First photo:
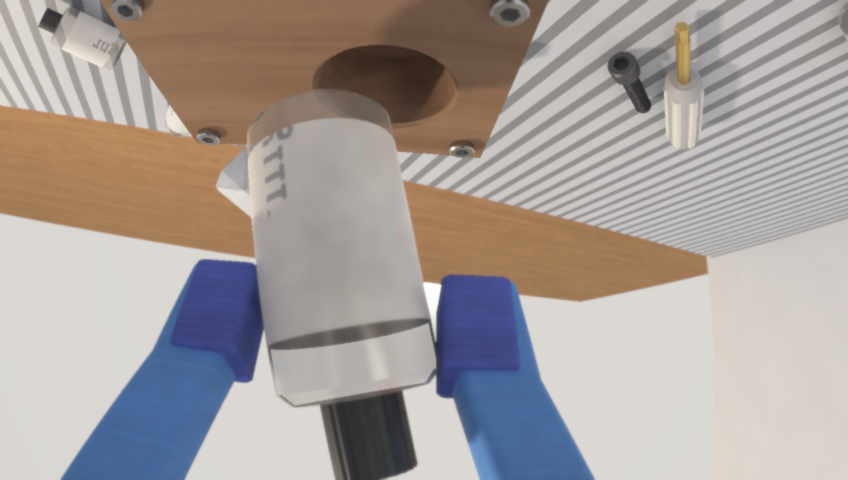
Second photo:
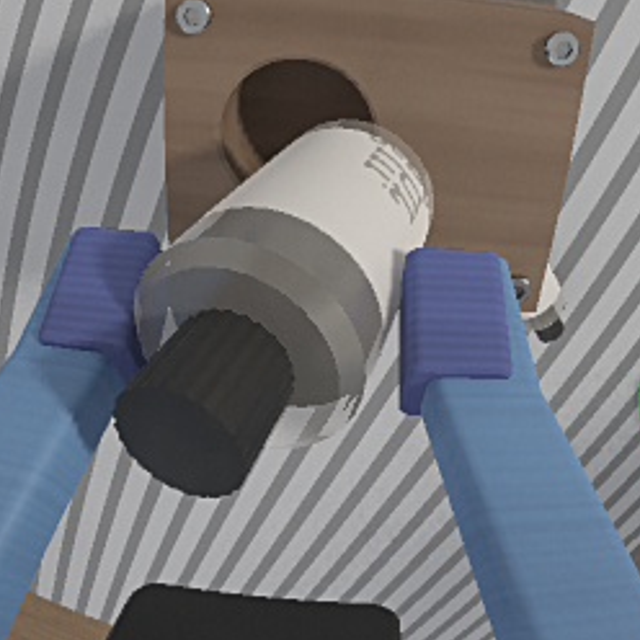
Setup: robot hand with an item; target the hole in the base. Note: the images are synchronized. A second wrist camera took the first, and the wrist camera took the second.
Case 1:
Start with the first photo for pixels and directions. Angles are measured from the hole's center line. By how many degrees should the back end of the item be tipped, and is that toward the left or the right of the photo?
13.7°, toward the left.
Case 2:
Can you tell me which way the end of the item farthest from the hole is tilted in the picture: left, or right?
Right
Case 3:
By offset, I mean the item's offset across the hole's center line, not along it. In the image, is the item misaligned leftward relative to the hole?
Yes
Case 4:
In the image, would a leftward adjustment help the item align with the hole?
No
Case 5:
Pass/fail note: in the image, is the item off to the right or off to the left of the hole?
Off to the left
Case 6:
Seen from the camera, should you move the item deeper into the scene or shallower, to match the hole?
Deeper
